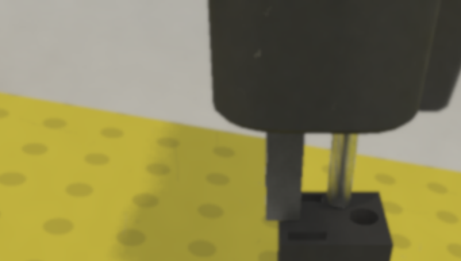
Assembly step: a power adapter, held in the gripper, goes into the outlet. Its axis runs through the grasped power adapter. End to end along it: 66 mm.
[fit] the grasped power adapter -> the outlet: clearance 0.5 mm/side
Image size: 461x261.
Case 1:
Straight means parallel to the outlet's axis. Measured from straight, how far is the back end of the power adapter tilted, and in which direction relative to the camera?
3°, away from the camera
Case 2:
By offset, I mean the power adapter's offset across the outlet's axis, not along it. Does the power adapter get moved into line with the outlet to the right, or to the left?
right
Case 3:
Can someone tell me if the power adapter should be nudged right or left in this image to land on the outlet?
It should be nudged right.
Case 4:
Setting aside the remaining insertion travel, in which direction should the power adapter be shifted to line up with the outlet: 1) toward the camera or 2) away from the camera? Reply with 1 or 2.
1
